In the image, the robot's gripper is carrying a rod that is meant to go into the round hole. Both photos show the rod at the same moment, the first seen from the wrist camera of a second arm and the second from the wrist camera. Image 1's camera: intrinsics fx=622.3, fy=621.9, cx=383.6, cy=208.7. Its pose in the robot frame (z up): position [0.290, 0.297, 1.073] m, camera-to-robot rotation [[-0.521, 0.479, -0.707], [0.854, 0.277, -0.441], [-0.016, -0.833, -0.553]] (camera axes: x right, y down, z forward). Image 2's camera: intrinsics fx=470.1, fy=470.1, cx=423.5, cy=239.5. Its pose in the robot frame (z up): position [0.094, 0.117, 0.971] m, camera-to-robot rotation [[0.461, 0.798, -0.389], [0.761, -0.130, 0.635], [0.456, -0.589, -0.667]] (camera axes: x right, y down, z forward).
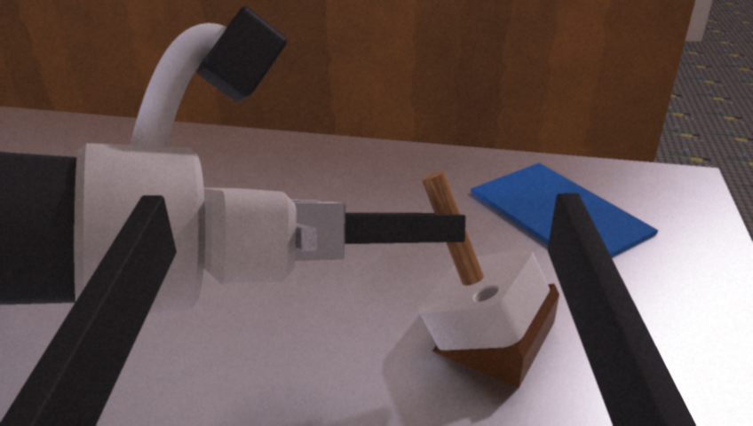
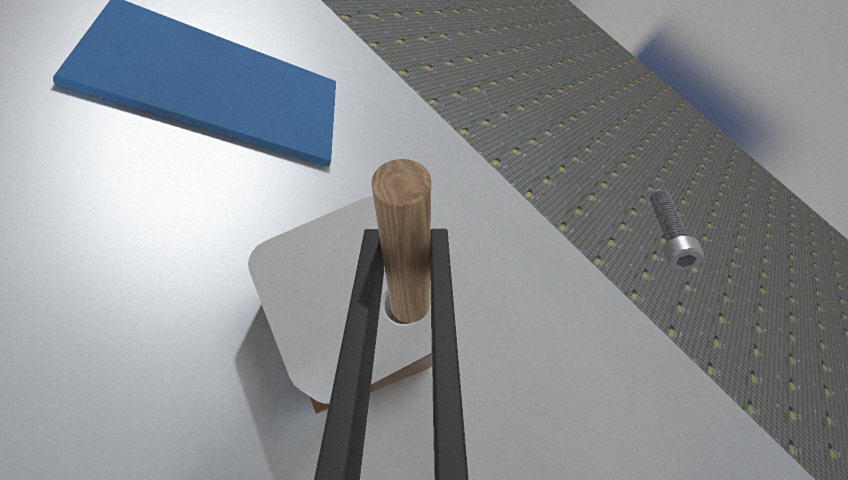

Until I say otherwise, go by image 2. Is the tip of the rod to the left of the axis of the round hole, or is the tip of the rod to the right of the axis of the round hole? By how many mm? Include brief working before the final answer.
Tip at (410, 304), round hole at (404, 303)
Gap along the axis ≈ 11.8 mm
Pushed straight in, it lands at (410, 315)
Its miss has a component of 5.5 px to the right
Scale that way ≈ 3.0 px/mm
Offset = 5.5 / 3.0 = 1.8 mm
So: Right, 1.8 mm

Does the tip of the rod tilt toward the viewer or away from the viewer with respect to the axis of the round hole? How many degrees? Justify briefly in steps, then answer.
Tip at (410, 304)
50 mm back along its center line: (403, 210)
If it were straight, that would be at (404, 230)
The difference has a component of 20.6 px away from the viewer
At about 4.07 px/mm, that's 20.6 / 4.07 = 5.1 mm
Its tail end leans asin(5.1 / 50) = 6° that way, so its tip points toward the viewer
So: Toward, 6°

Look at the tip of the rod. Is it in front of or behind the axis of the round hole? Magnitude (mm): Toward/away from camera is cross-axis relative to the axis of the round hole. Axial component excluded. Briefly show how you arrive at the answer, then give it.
Image 2: tip at (410, 304), round hole at (404, 303)
Image 1: tip at (472, 280), round hole at (485, 293)
Let g be the gap along the axis, d the offset away from image 2's camera, and s the offset to the right in image 2
s ≈ 1.8 mm
In image 2 it looks -0.4 mm out along the axis: 0.32 g + 0.95 d - 0.02 s = -0.4
In image 1 it looks 9.1 mm out along the axis: 0.9 g + 0.22 d - 0.37 s = 9.1
Solving: g = 11.9 mm, d = -4.4 mm
So: In front, 4.4 mm
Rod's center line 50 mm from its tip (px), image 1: (439, 193)
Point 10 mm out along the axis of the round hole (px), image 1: (477, 277)
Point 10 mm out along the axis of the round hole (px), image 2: (403, 293)
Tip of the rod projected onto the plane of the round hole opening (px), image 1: (482, 298)

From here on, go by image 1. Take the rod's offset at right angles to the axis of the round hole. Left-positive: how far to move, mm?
-2.8 mm

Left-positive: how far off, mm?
2.8 mm
